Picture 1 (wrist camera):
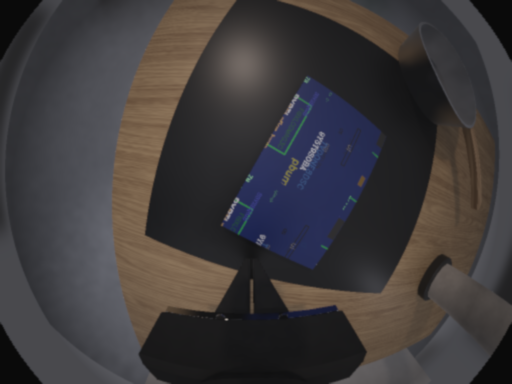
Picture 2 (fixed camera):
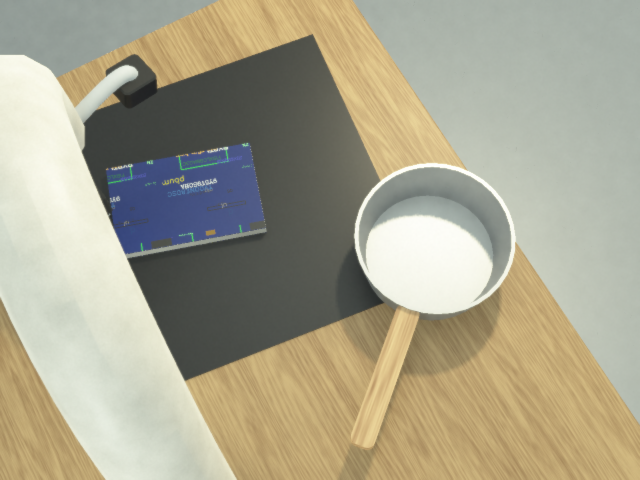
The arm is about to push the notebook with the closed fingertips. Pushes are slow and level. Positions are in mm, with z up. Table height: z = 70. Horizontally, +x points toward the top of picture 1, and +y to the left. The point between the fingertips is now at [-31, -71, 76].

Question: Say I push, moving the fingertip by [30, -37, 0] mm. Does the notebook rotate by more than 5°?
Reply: Yes.

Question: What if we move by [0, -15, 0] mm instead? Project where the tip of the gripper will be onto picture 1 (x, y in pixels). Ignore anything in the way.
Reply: [267, 263]
